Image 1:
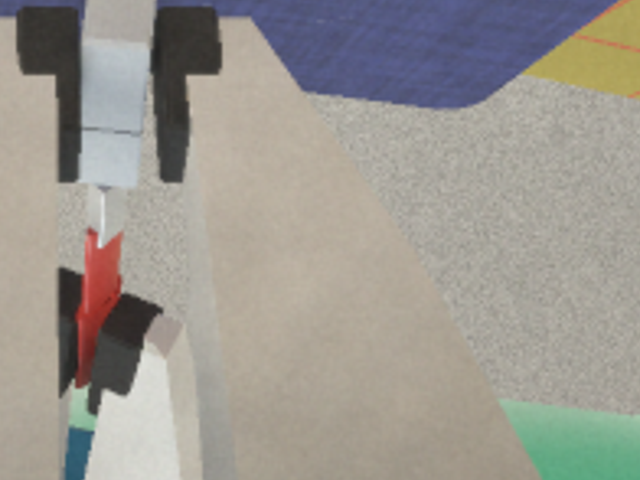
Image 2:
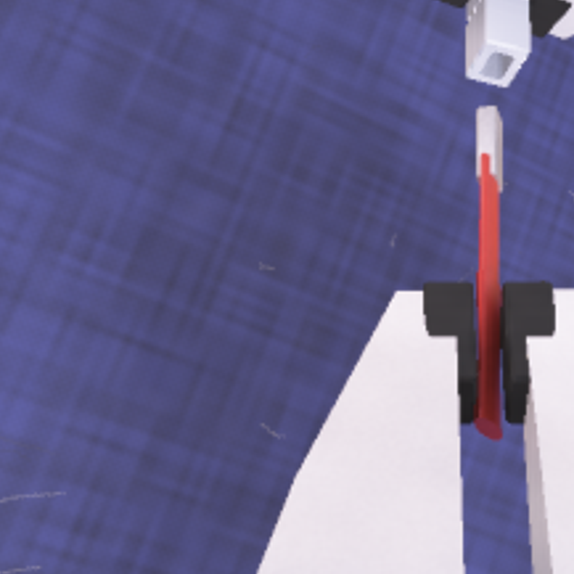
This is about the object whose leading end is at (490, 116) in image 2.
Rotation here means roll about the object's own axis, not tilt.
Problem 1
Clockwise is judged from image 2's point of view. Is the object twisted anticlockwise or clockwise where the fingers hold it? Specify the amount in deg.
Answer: anticlockwise, 17 degrees

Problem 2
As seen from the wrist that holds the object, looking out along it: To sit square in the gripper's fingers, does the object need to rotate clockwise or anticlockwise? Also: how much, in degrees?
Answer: clockwise, 17 degrees

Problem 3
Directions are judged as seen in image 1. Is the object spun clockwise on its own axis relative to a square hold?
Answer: yes

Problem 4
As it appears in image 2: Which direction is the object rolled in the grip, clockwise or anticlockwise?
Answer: anticlockwise
